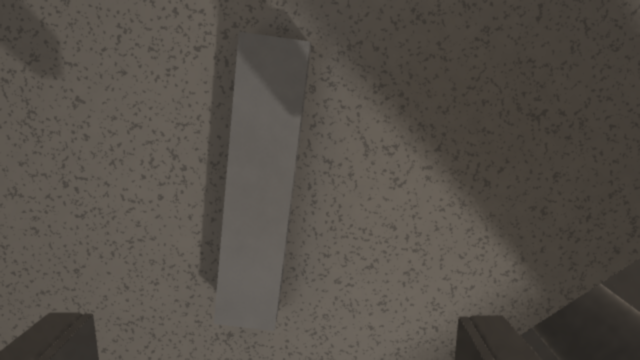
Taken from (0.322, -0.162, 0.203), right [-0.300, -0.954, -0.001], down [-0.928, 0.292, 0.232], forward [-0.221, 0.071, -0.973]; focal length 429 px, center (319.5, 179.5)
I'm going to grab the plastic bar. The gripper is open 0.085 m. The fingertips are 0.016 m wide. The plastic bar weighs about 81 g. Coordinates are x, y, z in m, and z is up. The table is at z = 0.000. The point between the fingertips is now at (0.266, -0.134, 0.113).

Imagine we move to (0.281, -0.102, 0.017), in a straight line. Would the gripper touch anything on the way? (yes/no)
no

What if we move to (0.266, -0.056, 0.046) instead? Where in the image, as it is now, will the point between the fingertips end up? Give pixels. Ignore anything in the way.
(110, 295)

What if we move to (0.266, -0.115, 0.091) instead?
(222, 315)
